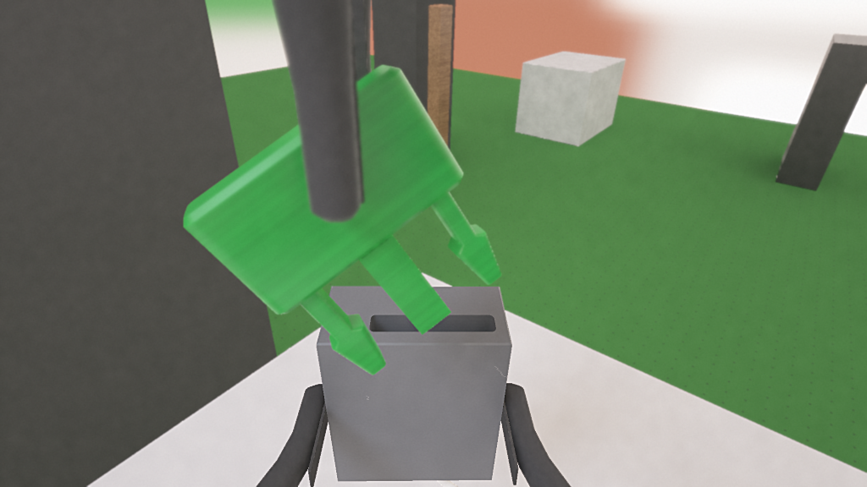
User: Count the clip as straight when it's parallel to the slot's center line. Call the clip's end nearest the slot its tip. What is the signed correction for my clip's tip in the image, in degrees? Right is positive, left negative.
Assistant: -31.2°
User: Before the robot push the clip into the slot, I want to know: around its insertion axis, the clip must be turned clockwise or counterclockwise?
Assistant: Clockwise
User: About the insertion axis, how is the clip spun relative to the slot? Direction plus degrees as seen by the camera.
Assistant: CCW 21.7°
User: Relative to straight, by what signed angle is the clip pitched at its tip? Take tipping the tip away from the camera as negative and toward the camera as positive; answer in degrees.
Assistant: -3.1°
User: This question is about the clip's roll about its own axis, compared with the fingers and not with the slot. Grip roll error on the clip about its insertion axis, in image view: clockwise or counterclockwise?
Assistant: counterclockwise
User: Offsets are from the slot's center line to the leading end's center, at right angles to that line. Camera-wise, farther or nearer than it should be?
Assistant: Nearer
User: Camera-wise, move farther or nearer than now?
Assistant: Farther
